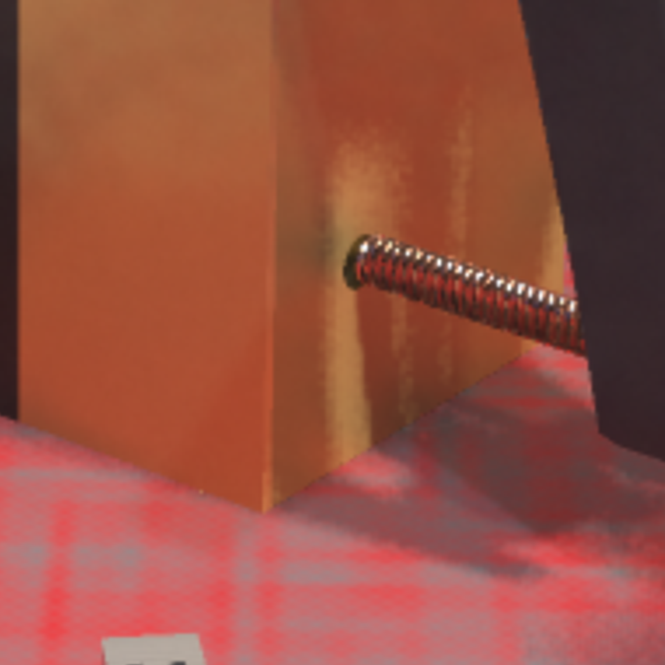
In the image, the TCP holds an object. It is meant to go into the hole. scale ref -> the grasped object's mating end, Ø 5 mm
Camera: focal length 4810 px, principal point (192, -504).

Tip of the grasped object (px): (369, 258)
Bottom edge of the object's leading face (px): (361, 283)
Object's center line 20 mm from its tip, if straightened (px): (550, 318)
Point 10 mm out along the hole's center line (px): (449, 292)

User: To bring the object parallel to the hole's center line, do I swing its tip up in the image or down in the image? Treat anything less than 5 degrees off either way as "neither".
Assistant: neither

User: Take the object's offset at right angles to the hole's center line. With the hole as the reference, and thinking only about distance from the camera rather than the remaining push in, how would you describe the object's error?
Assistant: Further from the camera than the target
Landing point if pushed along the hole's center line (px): (368, 257)
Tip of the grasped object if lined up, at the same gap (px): (361, 262)
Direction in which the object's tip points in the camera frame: [-0.79, -0.18, 0.59]
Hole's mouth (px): (360, 262)
